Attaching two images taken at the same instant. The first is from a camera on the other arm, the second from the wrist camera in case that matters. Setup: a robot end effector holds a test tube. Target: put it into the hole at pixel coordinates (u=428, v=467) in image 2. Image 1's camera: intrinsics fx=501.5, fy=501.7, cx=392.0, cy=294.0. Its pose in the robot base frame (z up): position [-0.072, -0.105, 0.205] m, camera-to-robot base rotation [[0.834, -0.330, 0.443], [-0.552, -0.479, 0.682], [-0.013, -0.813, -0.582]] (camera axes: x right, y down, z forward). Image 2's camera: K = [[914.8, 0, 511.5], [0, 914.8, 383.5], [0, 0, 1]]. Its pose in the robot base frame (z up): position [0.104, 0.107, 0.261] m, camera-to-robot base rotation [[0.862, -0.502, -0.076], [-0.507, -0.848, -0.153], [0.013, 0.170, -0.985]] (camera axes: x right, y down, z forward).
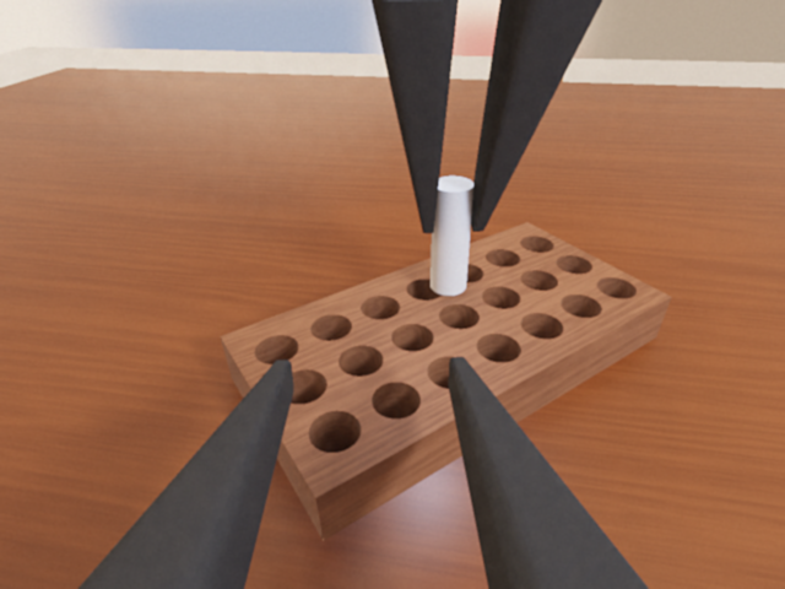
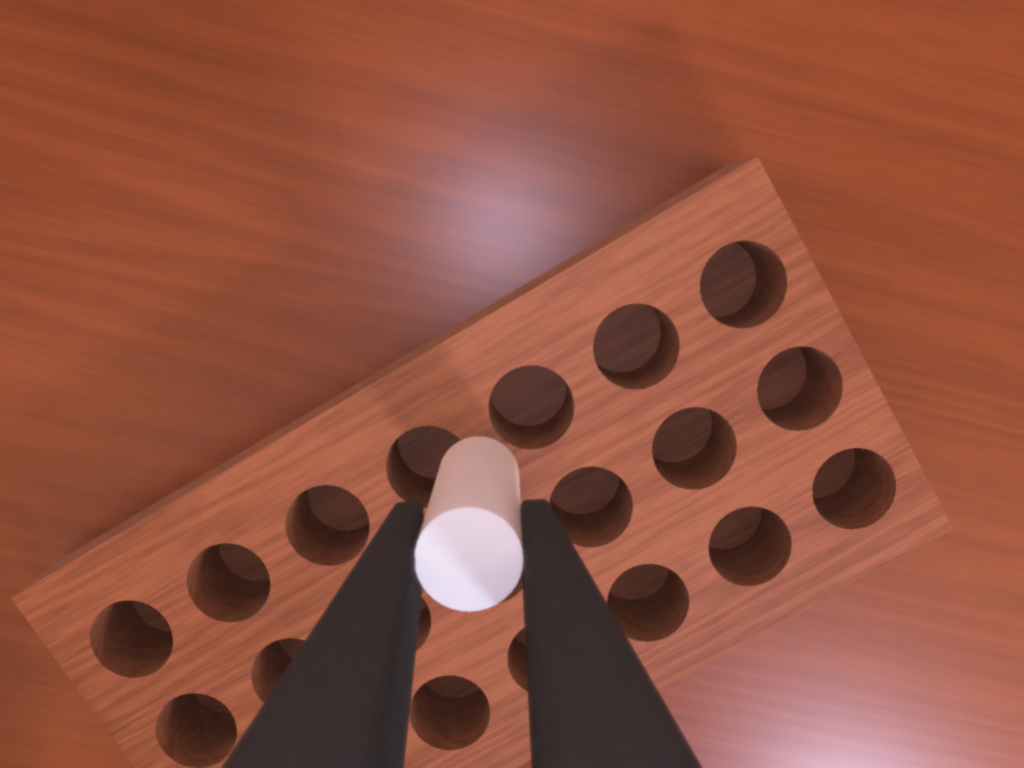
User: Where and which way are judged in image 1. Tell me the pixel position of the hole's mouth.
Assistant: (425, 289)
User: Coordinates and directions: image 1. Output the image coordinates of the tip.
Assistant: (448, 286)
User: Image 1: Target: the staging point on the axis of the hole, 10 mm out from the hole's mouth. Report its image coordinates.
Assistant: (425, 273)
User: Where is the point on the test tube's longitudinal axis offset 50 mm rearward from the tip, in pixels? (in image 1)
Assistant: (452, 198)
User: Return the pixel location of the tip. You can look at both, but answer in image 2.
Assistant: (479, 474)
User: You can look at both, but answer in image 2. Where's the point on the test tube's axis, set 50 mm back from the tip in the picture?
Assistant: (470, 545)
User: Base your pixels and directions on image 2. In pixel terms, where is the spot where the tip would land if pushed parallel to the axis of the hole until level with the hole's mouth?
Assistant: (479, 472)
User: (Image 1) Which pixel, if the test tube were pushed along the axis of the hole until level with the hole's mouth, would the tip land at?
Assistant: (447, 289)
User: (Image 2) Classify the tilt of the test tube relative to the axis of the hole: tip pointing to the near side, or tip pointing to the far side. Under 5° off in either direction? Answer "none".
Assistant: none
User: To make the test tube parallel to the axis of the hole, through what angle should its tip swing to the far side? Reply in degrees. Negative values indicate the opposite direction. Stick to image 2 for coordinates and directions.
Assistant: -1
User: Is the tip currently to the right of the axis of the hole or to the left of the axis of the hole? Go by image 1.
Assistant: Right
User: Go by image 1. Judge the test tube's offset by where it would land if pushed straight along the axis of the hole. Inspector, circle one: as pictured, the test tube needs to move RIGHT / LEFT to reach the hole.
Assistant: Left
